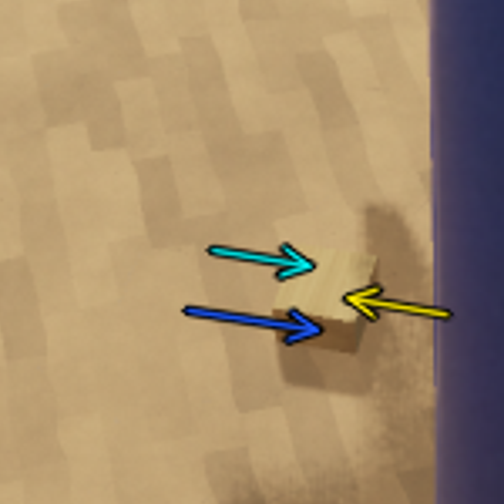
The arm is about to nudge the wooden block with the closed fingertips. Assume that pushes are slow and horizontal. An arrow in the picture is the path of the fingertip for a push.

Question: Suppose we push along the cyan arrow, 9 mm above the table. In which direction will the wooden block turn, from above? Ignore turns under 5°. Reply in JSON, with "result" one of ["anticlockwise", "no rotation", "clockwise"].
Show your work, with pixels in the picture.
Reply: The push goes from (212, 250) to (309, 266).
In the picture, it goes mostly right.
The center of mass is at (326, 298).
The push's line passes above the center of mass.
Pushing right, above the center of mass, turns it clockwise.
Answer: {"result": "clockwise"}
